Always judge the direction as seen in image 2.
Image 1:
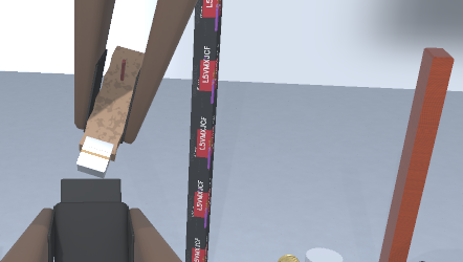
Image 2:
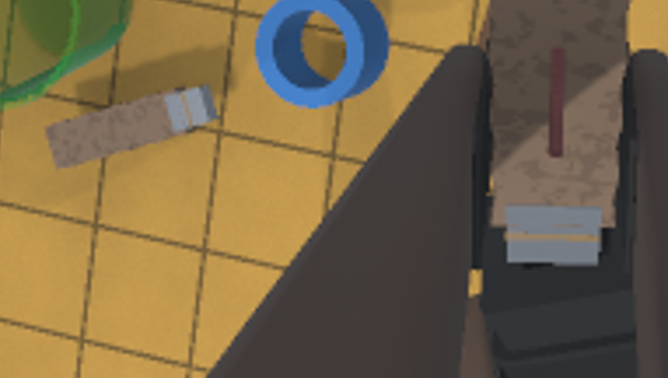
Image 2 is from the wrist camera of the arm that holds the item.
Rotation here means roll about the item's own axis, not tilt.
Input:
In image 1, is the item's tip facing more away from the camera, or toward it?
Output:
toward
